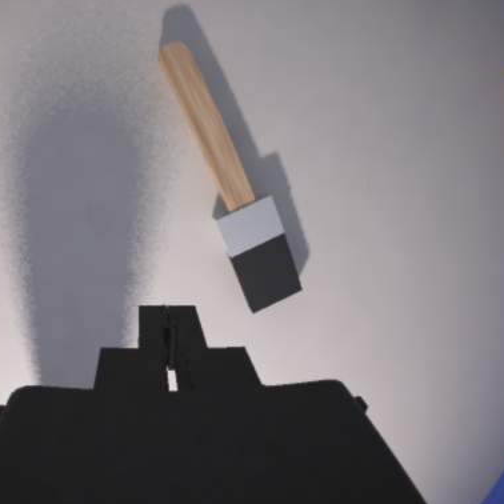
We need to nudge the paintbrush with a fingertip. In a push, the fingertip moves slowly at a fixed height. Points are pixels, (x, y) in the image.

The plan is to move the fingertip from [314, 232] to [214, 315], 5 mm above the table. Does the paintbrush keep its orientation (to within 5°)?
No
